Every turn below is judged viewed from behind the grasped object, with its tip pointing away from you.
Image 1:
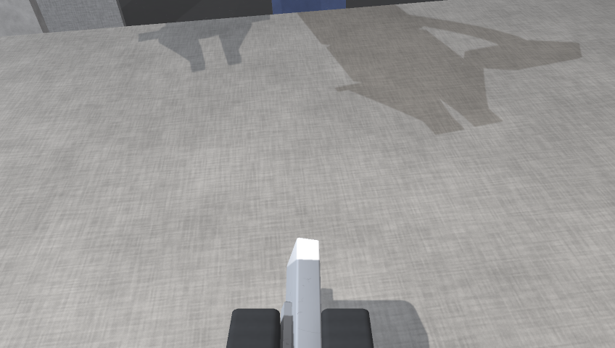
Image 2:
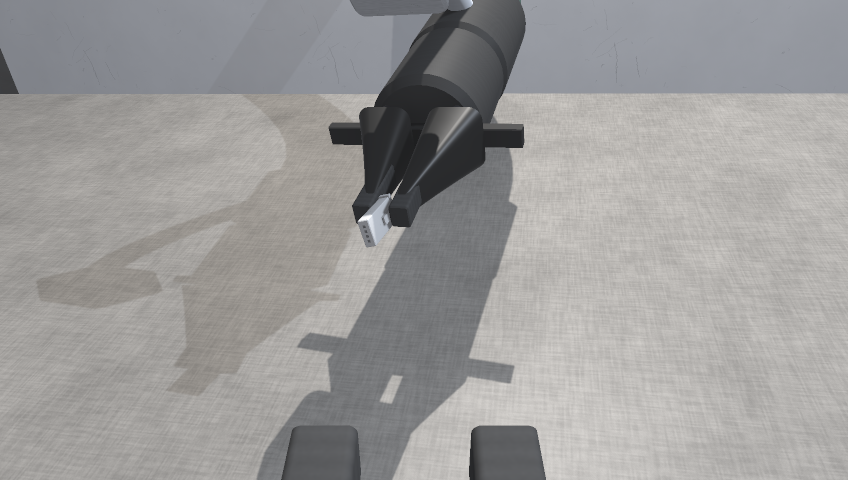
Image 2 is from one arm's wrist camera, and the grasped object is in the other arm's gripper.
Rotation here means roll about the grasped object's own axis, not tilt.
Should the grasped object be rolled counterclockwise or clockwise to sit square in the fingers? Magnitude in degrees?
counterclockwise, 13 deg
